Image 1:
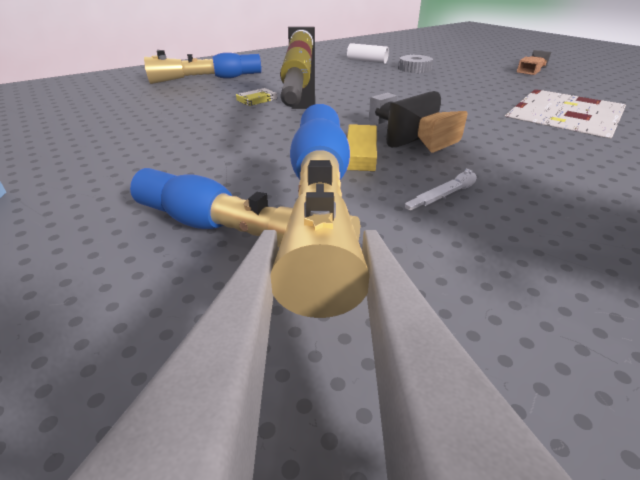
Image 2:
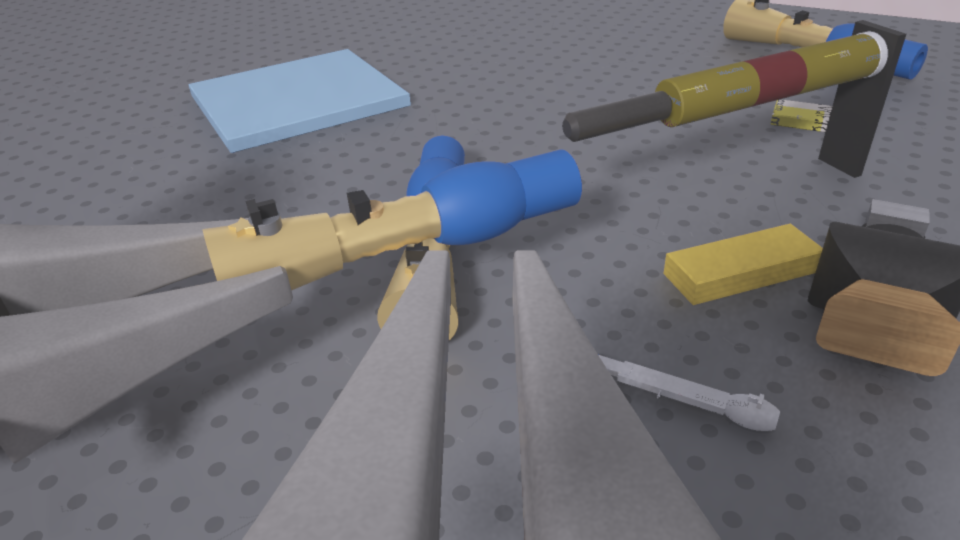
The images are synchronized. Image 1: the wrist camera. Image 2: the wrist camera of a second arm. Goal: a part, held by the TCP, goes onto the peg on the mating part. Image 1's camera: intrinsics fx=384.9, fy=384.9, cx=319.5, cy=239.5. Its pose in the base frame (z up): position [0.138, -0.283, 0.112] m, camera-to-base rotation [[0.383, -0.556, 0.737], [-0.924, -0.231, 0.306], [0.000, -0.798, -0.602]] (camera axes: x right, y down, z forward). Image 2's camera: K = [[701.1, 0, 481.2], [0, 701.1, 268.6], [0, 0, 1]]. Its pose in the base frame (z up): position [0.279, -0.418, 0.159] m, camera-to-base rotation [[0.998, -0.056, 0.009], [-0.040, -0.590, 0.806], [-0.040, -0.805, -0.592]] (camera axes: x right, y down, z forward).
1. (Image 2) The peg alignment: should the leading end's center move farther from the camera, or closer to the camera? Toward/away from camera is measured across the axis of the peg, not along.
Farther

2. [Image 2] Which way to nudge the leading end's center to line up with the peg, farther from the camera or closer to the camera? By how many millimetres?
Farther, 7.5 mm
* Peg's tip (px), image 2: (566, 128)
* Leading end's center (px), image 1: (319, 123)
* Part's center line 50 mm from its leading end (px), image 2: (429, 215)
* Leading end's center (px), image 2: (567, 177)
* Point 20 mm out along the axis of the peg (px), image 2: (515, 141)
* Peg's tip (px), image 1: (290, 97)
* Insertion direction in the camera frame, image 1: [0.00, -0.60, 0.80]
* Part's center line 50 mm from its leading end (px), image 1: (319, 169)
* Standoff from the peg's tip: 8.0 mm
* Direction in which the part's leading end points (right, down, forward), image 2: [0.91, -0.28, 0.32]
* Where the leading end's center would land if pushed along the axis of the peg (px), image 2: (587, 172)
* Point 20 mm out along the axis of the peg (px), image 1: (287, 111)
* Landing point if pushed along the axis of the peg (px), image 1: (319, 117)
